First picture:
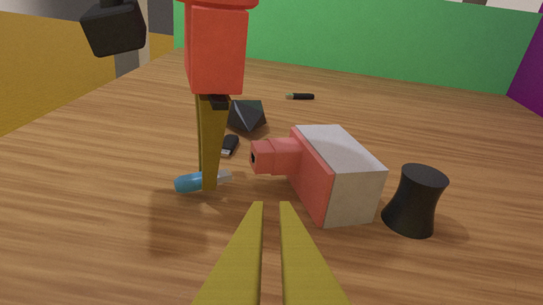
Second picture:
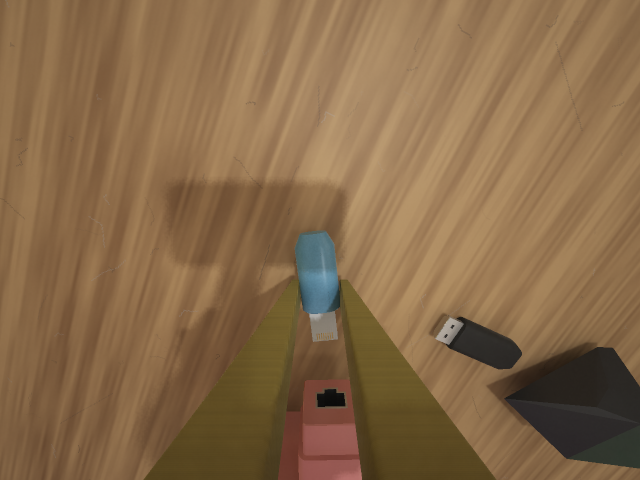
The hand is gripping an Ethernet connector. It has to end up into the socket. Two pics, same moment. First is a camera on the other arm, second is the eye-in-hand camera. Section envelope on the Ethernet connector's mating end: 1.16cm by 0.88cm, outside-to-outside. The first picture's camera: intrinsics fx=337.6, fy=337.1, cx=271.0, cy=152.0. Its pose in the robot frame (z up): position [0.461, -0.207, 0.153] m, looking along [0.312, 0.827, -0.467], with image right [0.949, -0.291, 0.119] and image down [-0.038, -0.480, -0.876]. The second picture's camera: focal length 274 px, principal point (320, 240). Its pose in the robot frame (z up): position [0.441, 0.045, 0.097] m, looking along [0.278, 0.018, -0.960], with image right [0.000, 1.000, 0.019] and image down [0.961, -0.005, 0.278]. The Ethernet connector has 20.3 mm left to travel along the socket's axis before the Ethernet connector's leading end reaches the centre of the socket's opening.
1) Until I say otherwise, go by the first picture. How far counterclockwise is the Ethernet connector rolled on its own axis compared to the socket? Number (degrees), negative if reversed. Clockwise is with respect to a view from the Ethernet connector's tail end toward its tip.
-1
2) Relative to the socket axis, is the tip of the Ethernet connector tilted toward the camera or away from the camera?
away
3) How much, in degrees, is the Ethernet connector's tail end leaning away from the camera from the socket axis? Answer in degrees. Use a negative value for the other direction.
-3
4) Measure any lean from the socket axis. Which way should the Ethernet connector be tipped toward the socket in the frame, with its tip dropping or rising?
dropping
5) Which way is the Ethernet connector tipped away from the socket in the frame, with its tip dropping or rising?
rising
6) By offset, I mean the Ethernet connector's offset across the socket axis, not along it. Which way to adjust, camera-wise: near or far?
Near.
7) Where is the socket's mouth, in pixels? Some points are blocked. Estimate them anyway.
(253, 157)
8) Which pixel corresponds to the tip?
(230, 174)
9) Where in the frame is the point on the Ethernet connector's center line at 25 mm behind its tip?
(203, 180)
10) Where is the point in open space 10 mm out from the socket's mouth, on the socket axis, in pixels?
(242, 157)
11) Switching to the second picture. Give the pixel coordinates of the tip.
(325, 337)
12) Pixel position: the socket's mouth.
(331, 399)
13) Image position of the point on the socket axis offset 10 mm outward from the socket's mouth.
(331, 381)
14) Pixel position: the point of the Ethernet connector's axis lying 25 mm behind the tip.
(319, 286)
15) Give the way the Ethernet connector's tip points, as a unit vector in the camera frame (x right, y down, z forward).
[0.11, 0.98, 0.18]
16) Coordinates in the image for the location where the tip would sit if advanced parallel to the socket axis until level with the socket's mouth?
(325, 372)
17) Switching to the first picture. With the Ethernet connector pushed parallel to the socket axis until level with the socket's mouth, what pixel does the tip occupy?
(251, 173)
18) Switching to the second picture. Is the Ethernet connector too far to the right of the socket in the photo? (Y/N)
N
